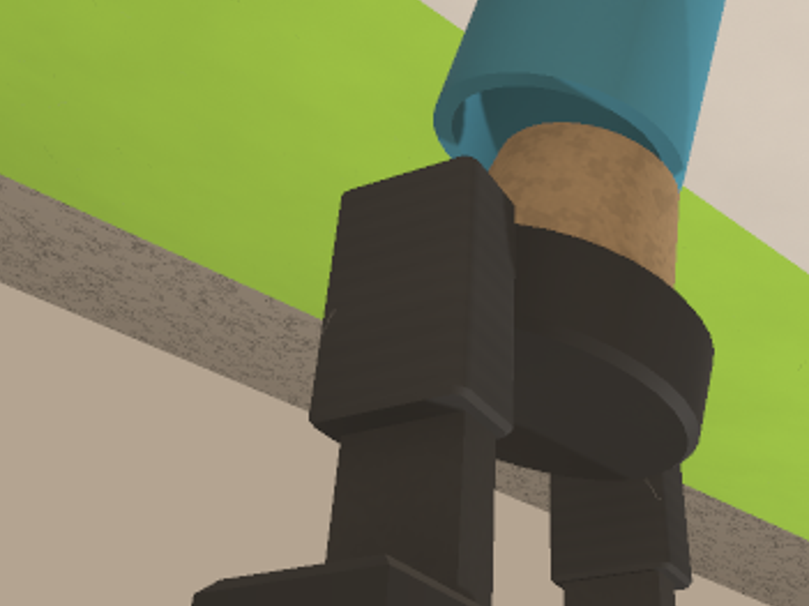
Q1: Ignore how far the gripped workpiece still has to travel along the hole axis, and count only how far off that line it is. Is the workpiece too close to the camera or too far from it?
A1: Too close

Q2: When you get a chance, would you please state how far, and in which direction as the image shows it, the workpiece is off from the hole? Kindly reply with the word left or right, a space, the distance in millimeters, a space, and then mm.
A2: right 5 mm

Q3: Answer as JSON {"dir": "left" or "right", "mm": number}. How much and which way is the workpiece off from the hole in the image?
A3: {"dir": "right", "mm": 5}

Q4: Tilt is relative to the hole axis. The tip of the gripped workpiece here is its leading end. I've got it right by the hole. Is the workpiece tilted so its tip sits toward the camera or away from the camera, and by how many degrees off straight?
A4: Tip away from the camera, 6°

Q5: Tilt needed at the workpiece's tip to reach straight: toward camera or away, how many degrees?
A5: Toward, 6°
